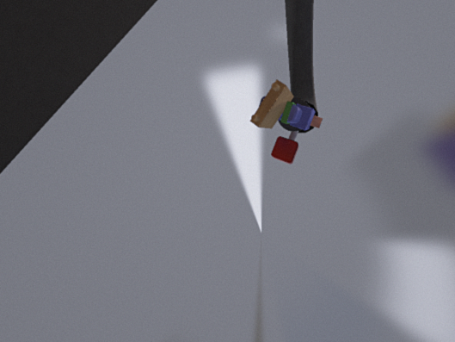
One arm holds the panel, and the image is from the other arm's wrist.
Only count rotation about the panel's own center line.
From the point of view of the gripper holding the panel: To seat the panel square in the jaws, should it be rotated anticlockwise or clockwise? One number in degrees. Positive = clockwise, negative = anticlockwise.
15
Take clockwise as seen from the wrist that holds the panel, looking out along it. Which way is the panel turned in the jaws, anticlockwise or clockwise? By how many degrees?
anticlockwise, 15°
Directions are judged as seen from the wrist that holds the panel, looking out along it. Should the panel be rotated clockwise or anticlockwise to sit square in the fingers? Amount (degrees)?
clockwise, 15°
